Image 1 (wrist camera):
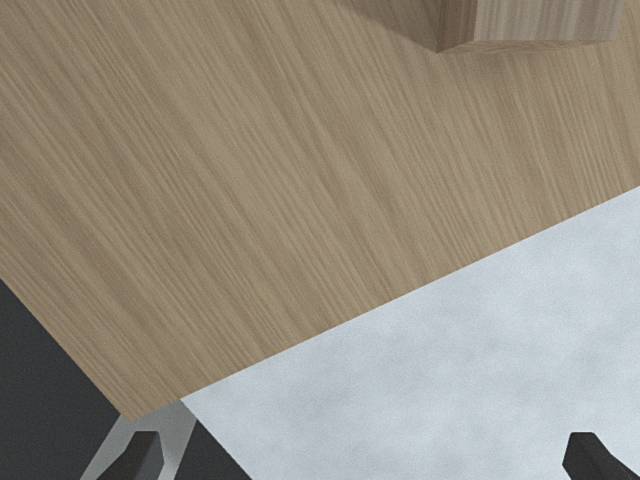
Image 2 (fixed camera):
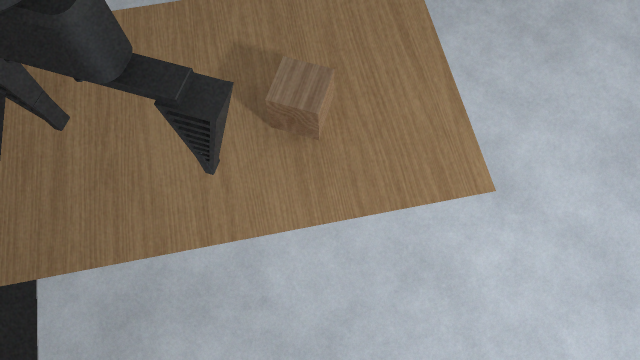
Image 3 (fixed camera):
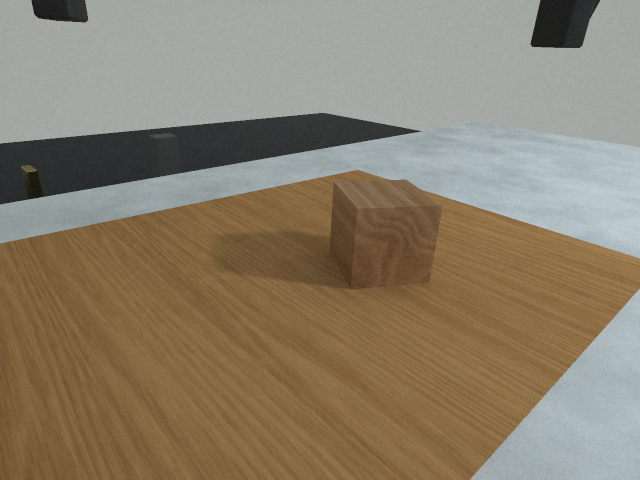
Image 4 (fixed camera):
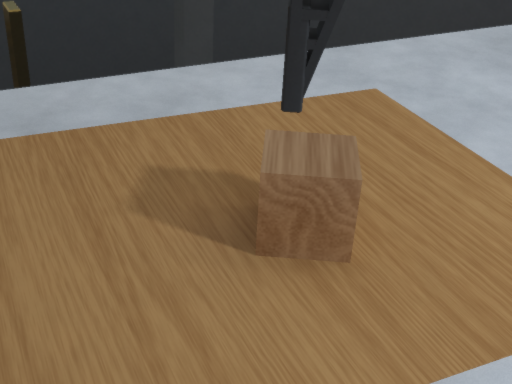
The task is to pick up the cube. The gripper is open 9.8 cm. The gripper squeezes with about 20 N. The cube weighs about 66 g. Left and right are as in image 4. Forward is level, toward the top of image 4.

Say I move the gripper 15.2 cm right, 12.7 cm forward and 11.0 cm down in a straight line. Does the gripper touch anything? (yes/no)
yes
